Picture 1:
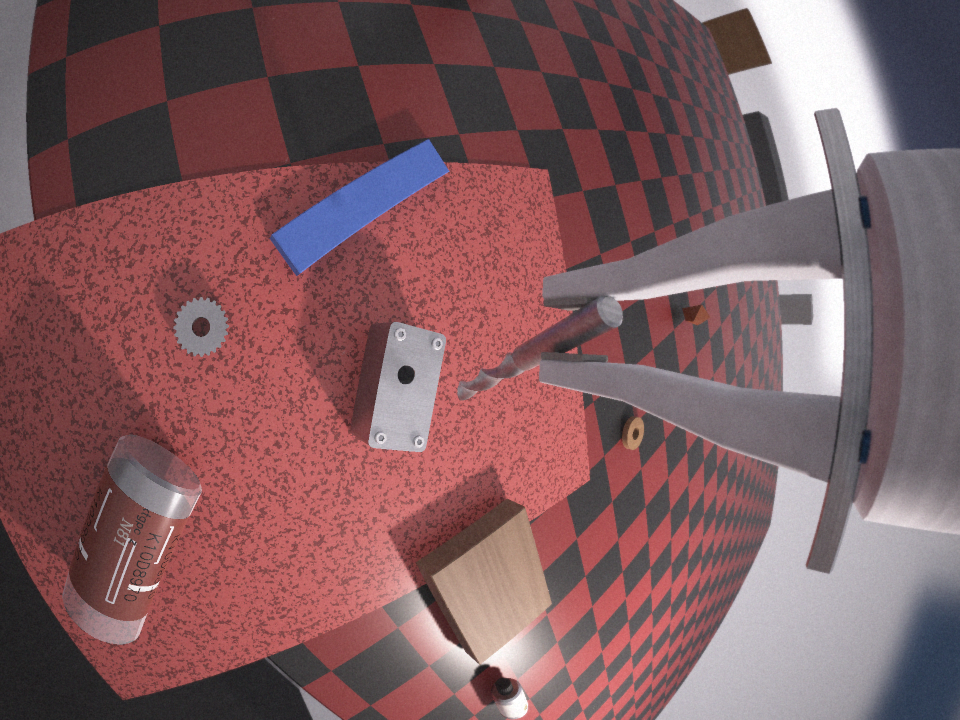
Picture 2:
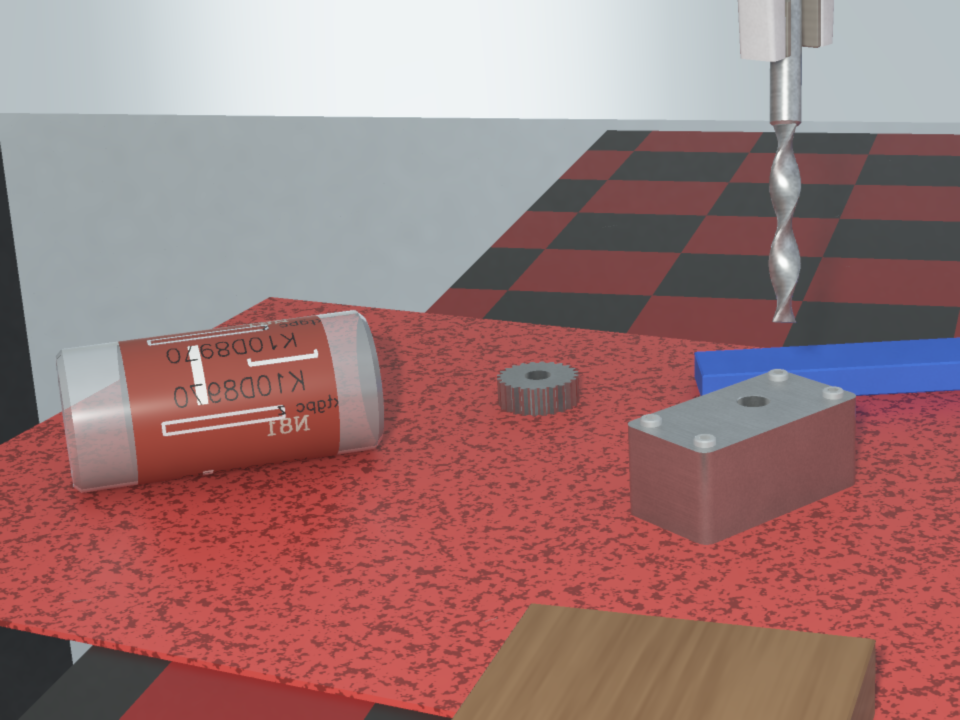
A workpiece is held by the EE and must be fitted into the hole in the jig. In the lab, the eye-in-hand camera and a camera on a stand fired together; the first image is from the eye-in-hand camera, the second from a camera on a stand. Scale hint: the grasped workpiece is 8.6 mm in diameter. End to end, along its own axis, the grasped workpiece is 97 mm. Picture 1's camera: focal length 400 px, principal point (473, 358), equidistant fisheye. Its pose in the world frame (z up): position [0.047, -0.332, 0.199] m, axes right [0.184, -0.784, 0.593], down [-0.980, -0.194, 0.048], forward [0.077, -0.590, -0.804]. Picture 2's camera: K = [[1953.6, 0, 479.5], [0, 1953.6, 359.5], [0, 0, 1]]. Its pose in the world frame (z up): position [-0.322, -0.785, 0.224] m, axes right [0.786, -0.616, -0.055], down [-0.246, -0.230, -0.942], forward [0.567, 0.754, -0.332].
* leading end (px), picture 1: (461, 391)
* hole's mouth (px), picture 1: (406, 374)
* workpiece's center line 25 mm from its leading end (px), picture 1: (485, 378)
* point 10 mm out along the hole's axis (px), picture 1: (416, 376)
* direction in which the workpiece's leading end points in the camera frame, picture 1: [-0.40, 0.27, 0.87]
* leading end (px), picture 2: (784, 322)
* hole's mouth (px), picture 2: (753, 401)
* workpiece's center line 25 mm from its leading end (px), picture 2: (784, 230)
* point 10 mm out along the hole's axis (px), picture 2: (753, 367)
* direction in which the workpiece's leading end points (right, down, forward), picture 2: [-0.01, 1.00, -0.04]
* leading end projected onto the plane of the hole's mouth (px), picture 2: (784, 416)
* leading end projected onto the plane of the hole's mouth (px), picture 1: (430, 385)
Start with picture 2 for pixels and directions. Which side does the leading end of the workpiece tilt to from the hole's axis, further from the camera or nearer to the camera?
nearer
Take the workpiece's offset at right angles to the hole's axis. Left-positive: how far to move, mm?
8.5 mm
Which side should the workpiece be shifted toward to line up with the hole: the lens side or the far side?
the far side
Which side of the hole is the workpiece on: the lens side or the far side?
the lens side
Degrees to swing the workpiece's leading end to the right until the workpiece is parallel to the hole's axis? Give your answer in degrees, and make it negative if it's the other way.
+0.7
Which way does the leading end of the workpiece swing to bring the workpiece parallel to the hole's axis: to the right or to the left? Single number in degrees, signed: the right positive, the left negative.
+0.7
